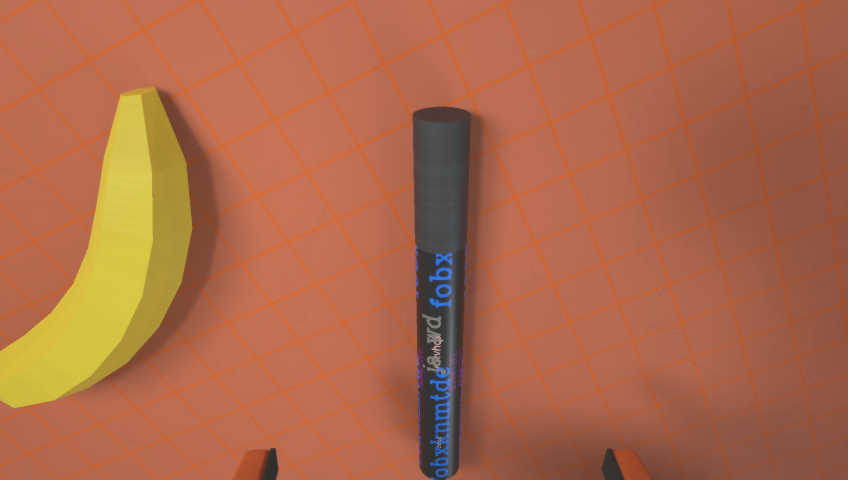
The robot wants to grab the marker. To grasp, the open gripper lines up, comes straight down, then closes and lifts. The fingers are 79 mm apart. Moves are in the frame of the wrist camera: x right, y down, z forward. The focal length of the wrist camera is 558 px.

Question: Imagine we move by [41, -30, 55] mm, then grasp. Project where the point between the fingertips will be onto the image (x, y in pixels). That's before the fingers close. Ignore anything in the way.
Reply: [556, 306]

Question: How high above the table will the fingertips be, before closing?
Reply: 5 mm

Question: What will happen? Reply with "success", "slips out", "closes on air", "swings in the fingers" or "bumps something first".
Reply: bumps something first
